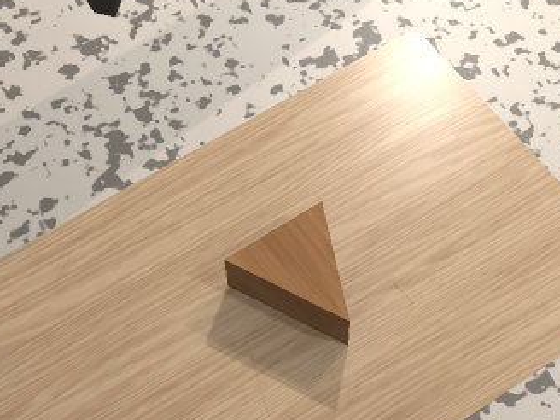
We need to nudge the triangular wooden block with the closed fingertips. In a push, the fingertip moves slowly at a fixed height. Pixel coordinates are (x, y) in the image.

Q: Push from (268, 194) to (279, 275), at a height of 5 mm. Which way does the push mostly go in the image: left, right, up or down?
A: down

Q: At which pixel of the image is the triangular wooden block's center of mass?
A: (298, 273)

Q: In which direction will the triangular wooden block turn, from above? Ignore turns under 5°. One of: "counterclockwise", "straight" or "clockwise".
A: counterclockwise
